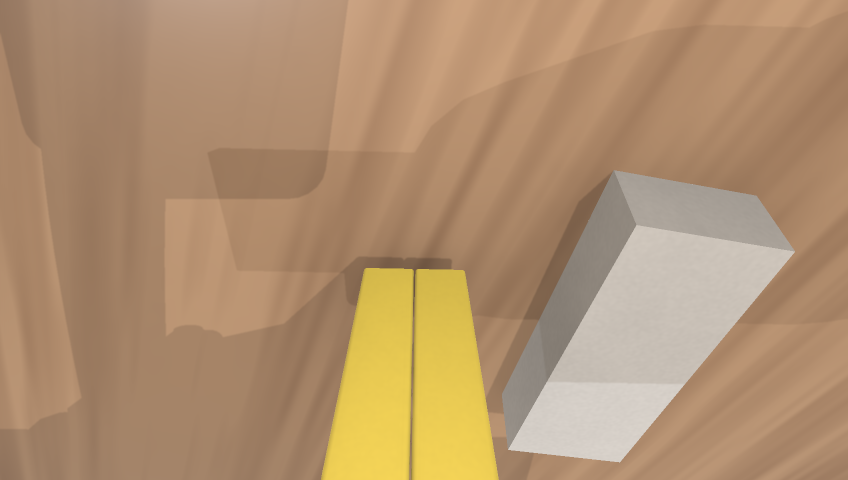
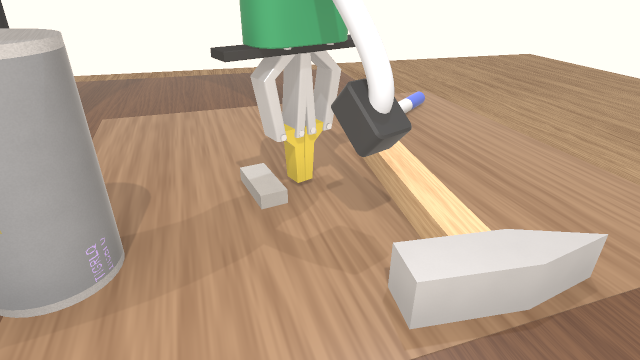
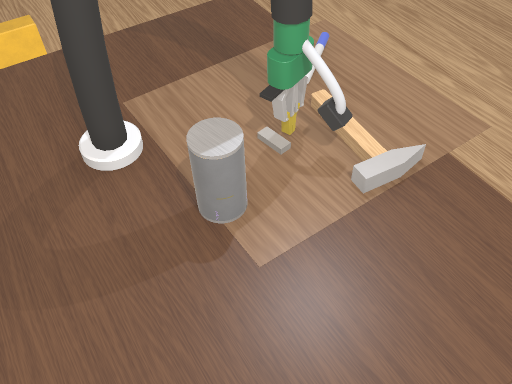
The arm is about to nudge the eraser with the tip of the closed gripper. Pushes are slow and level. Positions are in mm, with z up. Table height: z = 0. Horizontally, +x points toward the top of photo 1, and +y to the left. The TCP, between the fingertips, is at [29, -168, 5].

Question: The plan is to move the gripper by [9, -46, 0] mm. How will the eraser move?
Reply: It slides, and turns clockwise by about 45° (seen from above).

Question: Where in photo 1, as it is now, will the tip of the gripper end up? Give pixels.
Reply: [755, 262]

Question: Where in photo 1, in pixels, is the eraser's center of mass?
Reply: [617, 338]
